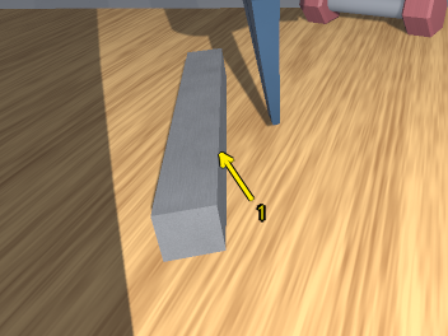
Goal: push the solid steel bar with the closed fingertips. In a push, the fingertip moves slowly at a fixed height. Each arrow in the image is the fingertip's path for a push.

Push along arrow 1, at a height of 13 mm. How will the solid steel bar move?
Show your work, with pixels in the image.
The push goes from [251, 198] to [221, 154].
In the image, it goes mostly up.
The center of mass is at [201, 123].
The push's line passes through the center of mass.
Pushing up, through the center of mass, slides it with almost no turn.
Answer: It slides along with almost no turn.
